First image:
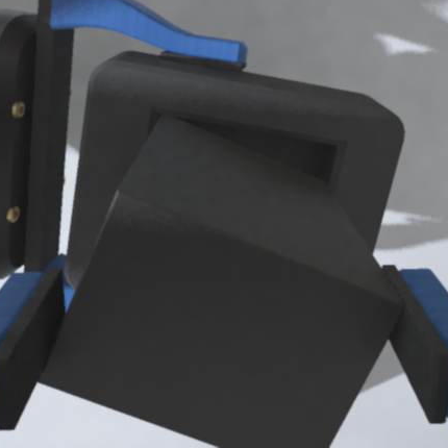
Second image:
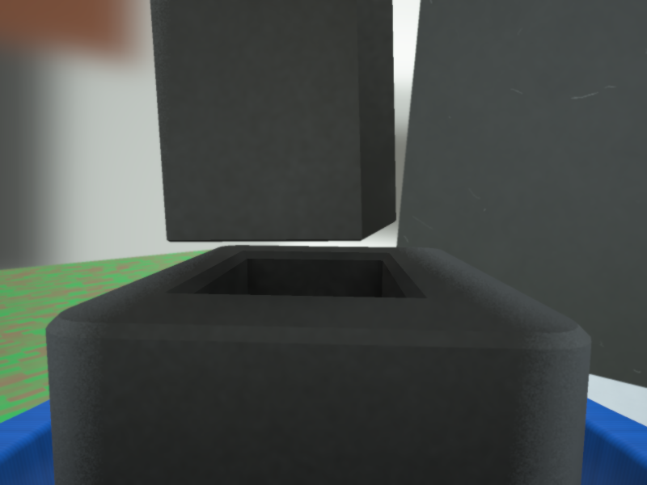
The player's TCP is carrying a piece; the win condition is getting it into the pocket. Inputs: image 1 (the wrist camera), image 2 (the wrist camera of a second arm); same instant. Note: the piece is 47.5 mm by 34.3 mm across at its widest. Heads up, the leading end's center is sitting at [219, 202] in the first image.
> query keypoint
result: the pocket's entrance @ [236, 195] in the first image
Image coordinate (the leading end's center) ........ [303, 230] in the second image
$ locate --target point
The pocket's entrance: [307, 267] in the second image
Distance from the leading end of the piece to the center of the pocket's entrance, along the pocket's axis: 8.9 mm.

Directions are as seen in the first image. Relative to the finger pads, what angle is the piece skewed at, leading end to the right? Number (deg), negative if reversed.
0

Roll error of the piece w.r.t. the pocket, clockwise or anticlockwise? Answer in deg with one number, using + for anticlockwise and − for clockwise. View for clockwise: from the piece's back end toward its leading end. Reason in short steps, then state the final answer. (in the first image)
Across its leading end, its midline runs from [138, 169] to [297, 234]
Matched to the pocket, that would run from [133, 188] to [303, 217]
So it's rolled about 13° clockwise
So: -13

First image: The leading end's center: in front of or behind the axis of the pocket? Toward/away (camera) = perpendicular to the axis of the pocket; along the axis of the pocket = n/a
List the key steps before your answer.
The first image: leading end at [219, 202], pocket at [236, 195]
The second image: leading end at [303, 230], pocket at [307, 267]
Let g be the gap along the axis, d the offset away from the first image's camera, and s the offset to the right in the first image
s ≈ -4.9 mm
In the first image it looks 1.6 mm out along the axis: 0.35 g + 0.94 d + 0.04 s = 1.6
In the second image it looks 8.0 mm out along the axis: 0.99 g + 0.02 d + 0.16 s = 8.0
Solving: g = 8.9 mm, d = -1.4 mm
So: in front

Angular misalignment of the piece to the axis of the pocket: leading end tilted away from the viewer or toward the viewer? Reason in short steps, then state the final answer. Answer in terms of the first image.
If it were straight, the piece would be seen about 21° from end-on
It's seen about 19° from end-on
Its back end leans 21 - 19 = 2° toward the viewer, so its leading end points away from the viewer
So: away

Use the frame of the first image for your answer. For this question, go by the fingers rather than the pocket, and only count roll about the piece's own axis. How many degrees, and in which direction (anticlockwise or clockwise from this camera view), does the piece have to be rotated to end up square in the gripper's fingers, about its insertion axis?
24°, anticlockwise

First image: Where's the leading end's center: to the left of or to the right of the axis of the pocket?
left
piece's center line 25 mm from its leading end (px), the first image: [219, 237]
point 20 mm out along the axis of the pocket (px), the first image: [238, 223]
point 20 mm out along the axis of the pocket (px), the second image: [307, 179]
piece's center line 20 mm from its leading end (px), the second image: [300, 135]
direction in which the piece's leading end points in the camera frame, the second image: [0.03, 0.99, 0.10]
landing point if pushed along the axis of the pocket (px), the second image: [303, 271]
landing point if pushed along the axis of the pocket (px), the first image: [219, 191]

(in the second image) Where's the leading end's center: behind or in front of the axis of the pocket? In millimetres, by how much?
5.0 mm in front

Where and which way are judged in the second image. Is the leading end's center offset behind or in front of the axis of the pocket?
in front

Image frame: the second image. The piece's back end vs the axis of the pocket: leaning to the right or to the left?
left

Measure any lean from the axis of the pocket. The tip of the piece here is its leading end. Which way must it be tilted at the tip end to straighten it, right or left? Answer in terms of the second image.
left

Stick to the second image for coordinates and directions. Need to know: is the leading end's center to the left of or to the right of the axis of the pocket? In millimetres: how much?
0.8 mm left
